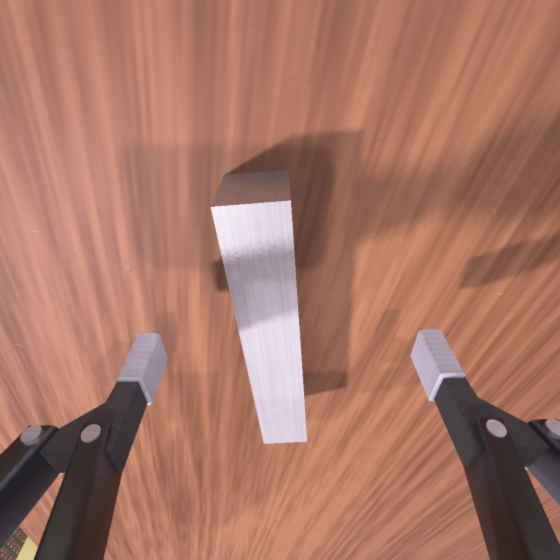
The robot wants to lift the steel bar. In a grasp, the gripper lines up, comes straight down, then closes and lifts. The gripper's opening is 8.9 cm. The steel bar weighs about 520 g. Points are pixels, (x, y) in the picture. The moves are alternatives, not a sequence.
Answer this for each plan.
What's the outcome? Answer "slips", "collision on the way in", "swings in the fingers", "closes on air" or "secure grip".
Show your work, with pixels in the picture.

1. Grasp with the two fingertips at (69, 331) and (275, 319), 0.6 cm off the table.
Way in: a finger hits the steel bar at (278, 365).
Answer: collision on the way in

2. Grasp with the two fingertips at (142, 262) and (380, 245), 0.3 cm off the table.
Way in: clear.
The fingers overlap it by 2.2 cm from their tips.
Width at the pads: 2.1 cm
Once gripped, the pads press on it head-on.
Weight: about 520 g
Center of mass: (273, 334), 3.3 cm horizontally from the middle of where it's gripped
The pads can hold that.
Answer: secure grip
